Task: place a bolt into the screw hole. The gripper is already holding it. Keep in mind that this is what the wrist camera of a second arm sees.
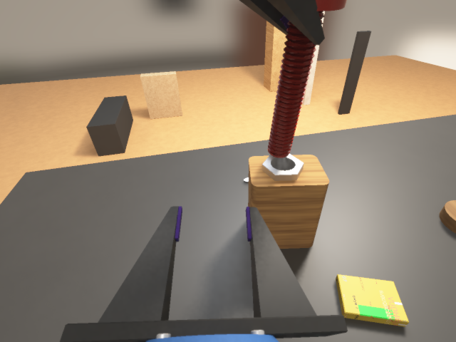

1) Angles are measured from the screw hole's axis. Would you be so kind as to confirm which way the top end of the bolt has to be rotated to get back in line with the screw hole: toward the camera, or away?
Away
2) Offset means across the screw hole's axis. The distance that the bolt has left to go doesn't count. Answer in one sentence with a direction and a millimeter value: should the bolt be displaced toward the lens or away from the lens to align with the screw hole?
It should be displaced 12.9 mm toward the lens.
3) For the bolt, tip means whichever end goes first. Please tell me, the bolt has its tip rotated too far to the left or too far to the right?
Too far to the left.
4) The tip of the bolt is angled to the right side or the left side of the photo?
It is angled to the left side.
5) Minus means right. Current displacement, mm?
4.8 mm
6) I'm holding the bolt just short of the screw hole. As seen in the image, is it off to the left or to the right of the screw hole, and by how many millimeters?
To the left, 4.8 mm
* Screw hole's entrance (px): (283, 163)
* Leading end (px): (278, 150)
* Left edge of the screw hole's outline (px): (270, 162)
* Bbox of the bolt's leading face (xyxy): [268, 144, 289, 157]
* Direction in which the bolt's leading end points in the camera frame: [-0.04, 0.71, 0.71]
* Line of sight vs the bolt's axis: 51 degrees
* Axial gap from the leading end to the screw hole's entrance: 4.0 mm
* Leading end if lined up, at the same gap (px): (283, 159)
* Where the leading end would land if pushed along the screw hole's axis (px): (278, 154)
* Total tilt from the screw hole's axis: 10 degrees
